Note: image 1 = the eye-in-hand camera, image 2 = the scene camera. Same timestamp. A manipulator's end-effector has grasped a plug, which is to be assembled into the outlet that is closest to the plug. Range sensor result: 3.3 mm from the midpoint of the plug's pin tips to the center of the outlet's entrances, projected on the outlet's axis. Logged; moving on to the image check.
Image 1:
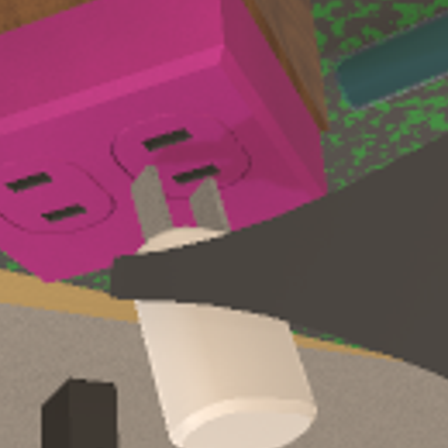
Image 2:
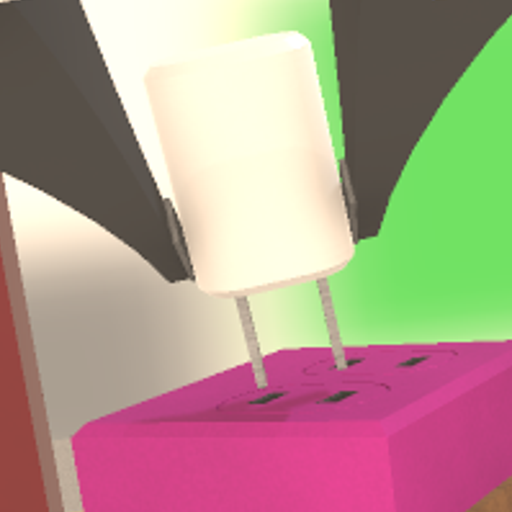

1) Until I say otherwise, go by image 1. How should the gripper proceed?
Swing the plug's rear end 10° left and 4° farther from the camera, pivoting on its tip. Turn it 32° clockwise, as seen from its rear end. Shift the plug 2.0 mm right and 2.2 mm closer to the camera. Then slide it straight in.
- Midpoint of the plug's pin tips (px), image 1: (172, 181)
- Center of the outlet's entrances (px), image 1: (181, 157)
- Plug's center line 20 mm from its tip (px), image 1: (199, 274)
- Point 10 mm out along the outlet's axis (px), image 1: (185, 206)
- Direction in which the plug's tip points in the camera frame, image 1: [-0.25, -0.83, 0.50]
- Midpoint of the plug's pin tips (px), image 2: (301, 373)
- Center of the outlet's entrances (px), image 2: (302, 397)
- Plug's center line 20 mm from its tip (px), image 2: (272, 251)
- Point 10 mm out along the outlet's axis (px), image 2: (294, 334)
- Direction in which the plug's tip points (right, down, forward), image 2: [0.19, 0.89, 0.41]
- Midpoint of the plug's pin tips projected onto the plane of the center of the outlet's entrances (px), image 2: (304, 393)
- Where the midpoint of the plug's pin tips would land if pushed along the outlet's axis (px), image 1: (171, 165)

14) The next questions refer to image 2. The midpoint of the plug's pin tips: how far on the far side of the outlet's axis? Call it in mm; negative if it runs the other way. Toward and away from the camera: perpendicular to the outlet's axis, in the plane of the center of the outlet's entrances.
2.9
